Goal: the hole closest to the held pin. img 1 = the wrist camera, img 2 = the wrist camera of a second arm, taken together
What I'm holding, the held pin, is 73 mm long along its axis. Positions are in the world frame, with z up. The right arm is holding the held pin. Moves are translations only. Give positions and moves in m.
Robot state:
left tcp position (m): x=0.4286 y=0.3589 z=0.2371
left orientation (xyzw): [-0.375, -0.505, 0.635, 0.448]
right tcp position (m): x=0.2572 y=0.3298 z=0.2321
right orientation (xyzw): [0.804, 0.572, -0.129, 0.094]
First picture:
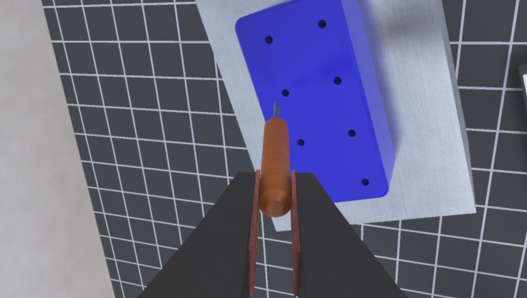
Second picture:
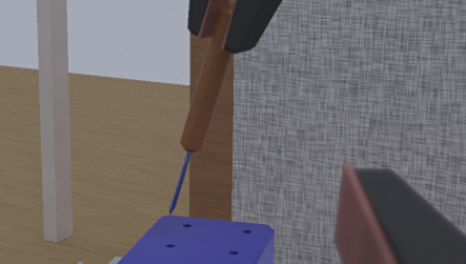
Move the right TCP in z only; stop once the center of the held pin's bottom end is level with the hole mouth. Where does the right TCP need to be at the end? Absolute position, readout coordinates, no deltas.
x=0.2572 y=0.3298 z=0.2211

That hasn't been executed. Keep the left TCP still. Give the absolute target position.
x=0.4286 y=0.3589 z=0.2371
